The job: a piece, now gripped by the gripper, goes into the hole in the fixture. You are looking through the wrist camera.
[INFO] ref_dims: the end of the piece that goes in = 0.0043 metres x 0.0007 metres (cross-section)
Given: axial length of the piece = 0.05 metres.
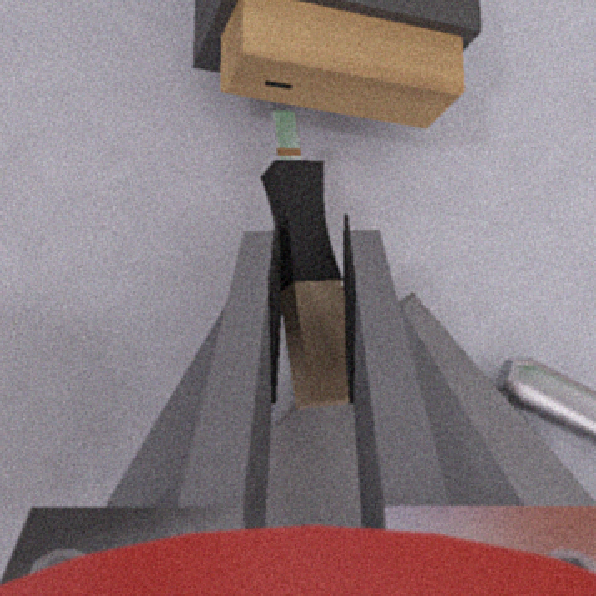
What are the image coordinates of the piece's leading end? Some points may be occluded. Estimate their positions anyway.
[282, 111]
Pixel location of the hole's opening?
[278, 84]
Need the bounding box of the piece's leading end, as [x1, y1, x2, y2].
[270, 110, 295, 113]
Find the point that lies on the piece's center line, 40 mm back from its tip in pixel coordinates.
[318, 343]
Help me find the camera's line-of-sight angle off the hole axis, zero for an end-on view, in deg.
59°
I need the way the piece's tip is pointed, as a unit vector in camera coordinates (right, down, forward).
[-0.14, -0.97, 0.21]
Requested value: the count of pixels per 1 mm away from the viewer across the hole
3.1
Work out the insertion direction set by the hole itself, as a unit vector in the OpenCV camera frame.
[0.00, -0.97, 0.26]
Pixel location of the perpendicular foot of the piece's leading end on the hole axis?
[278, 118]
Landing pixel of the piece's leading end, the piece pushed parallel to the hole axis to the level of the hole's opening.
[283, 77]
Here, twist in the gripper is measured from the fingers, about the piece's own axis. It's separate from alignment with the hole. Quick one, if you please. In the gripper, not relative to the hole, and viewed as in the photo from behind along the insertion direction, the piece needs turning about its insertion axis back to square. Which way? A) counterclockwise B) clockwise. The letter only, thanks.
A
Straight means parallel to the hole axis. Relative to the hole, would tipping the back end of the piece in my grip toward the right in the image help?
No
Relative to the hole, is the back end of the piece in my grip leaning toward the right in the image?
Yes
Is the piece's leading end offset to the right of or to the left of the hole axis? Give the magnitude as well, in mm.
right, 0.8 mm
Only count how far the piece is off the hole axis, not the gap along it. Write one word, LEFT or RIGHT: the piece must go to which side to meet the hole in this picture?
LEFT
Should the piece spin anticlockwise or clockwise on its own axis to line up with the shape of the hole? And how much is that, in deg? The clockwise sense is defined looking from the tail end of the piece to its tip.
Unclear from this view: somewhere between 24° clockwise and 6° anticlockwise. A closer look or another angle would help.
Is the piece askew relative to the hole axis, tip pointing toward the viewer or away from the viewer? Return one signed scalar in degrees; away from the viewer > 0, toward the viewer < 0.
-3
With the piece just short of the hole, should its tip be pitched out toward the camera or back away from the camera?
Back away from the camera
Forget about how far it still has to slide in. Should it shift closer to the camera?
No
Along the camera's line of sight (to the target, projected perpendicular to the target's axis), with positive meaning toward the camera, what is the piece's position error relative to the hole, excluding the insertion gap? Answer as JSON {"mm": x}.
{"mm": 2.3}
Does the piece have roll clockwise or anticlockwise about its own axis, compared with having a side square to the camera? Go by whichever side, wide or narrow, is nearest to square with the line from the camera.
clockwise
